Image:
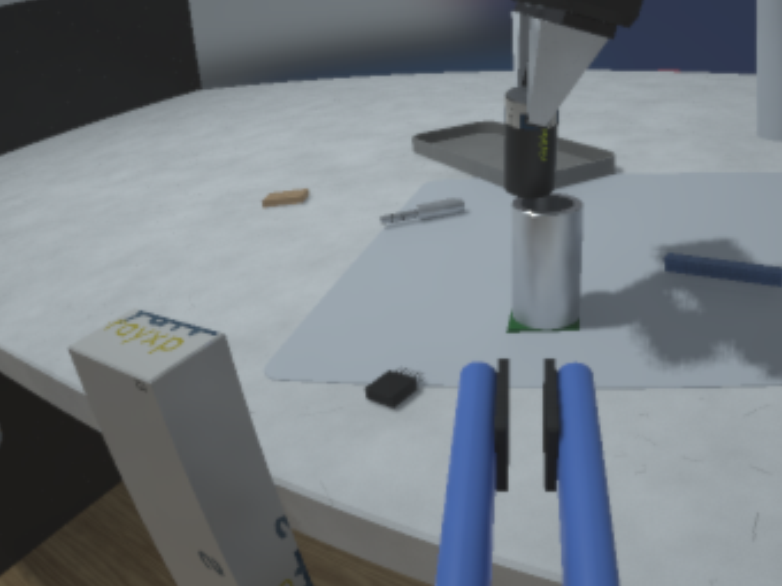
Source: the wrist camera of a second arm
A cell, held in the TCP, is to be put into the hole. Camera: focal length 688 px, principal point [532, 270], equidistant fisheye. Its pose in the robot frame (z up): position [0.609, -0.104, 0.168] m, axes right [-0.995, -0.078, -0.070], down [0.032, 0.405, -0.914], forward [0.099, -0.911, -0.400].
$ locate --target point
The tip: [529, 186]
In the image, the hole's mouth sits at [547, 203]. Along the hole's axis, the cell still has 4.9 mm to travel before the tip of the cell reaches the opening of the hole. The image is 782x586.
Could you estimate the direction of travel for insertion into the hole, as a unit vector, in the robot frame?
[0.07, 0.00, -1.00]
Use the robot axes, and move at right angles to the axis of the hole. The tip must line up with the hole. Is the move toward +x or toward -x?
-x
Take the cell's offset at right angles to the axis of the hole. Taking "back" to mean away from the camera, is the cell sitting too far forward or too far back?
too far back
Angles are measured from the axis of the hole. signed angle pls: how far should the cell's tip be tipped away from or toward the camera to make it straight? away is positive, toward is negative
-11°
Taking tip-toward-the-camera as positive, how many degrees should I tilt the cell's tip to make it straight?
11 degrees
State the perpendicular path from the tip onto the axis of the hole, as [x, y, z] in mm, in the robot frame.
[-9.8, 10.6, -0.7]
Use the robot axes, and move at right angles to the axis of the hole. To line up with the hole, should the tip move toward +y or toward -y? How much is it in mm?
Hard to tell from this view: somewhere between 6.0 mm +y and 22.0 mm +y. A closer look or another angle would help.
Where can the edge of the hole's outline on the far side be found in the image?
[547, 194]
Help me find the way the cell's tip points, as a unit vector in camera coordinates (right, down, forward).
[-0.03, 0.81, 0.58]
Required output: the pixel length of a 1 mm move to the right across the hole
2.0
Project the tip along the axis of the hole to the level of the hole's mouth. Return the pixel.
[529, 195]
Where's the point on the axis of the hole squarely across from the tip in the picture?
[547, 193]
